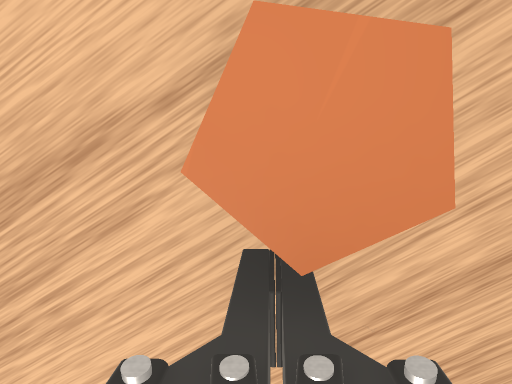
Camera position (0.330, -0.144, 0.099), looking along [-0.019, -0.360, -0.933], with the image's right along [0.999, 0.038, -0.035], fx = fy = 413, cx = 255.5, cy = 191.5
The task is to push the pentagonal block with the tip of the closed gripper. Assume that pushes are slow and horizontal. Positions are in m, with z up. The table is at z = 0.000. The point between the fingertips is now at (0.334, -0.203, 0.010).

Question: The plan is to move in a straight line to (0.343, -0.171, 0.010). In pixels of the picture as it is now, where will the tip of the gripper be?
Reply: (324, 165)

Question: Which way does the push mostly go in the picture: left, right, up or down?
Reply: up

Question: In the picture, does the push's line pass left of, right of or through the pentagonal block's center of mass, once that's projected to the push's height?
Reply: Right of it

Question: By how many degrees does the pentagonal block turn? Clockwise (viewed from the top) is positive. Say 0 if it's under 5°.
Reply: -14
